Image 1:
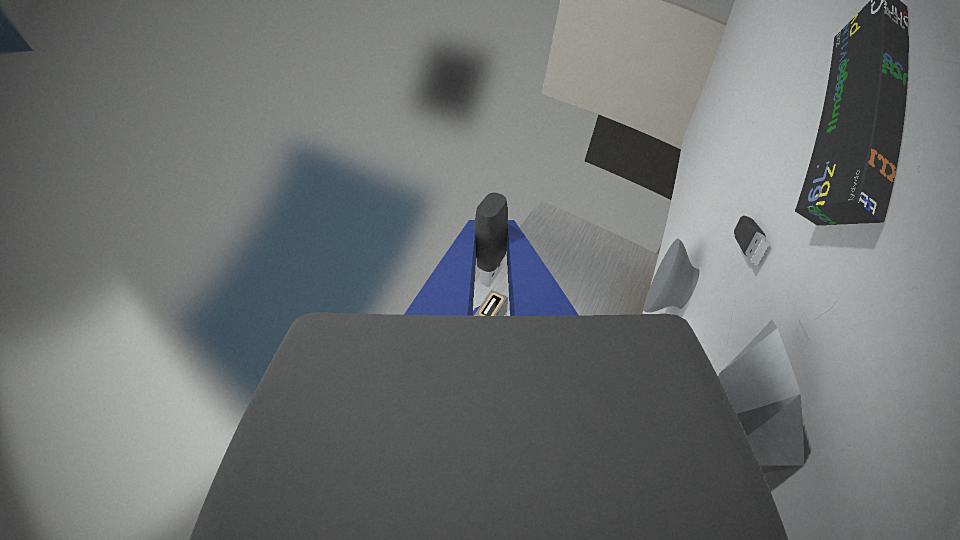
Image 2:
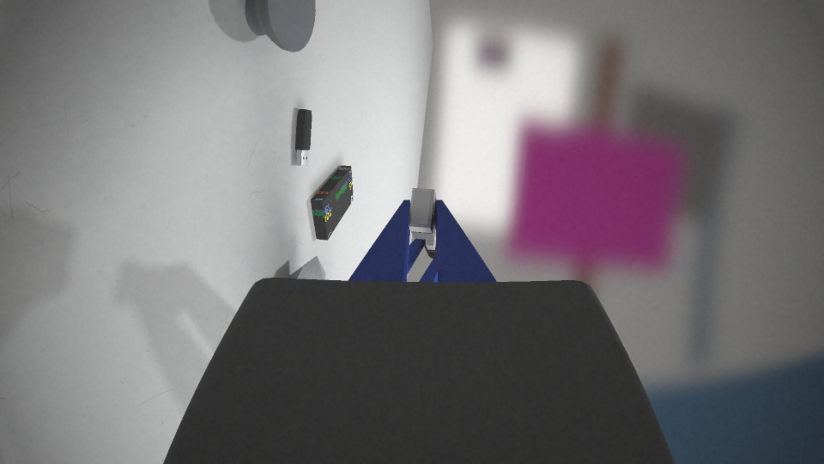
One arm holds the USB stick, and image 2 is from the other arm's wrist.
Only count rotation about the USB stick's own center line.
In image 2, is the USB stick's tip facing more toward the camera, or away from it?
Toward
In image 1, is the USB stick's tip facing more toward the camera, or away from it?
Away
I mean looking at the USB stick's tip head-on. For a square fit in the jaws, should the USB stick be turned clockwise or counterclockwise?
Clockwise
